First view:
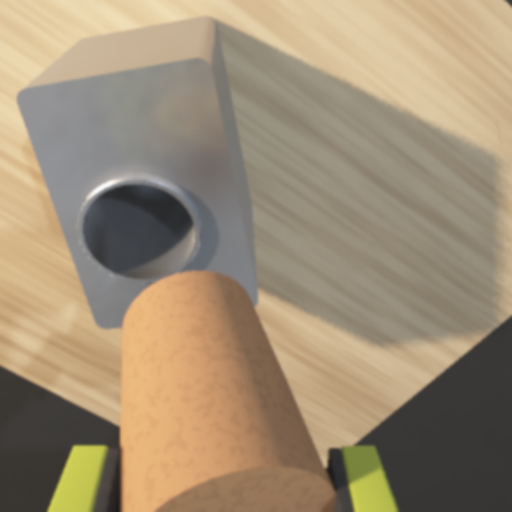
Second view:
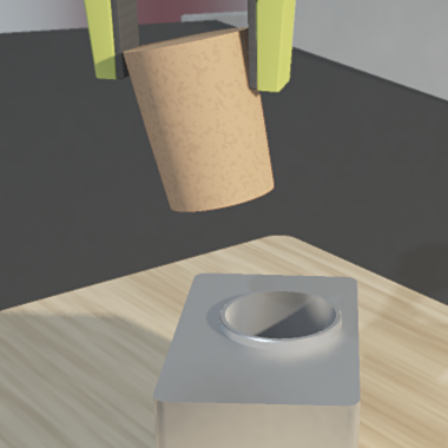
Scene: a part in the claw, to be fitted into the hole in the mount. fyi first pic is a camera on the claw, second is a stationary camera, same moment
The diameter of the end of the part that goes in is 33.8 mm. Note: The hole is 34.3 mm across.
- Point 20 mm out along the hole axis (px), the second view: (281, 253)
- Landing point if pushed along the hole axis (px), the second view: (224, 307)
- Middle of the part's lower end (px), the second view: (222, 195)
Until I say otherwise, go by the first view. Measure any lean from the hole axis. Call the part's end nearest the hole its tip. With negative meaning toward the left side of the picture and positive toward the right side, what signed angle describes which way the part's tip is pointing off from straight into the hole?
-13°
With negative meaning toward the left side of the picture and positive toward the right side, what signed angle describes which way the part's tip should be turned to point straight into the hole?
+13°
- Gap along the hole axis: 36.7 mm
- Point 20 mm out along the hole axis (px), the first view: (126, 276)
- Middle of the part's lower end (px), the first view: (189, 322)
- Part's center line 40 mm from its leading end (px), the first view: (225, 501)
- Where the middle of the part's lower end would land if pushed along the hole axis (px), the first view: (198, 233)
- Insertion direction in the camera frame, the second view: [-0.04, 0.91, 0.41]
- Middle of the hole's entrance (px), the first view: (139, 233)
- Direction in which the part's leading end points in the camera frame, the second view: [0.18, 0.93, 0.32]
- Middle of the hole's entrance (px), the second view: (280, 313)
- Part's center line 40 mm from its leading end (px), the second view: (191, 60)
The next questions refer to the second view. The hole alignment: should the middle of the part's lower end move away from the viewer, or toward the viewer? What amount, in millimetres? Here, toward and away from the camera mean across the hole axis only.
Toward, 4.8 mm
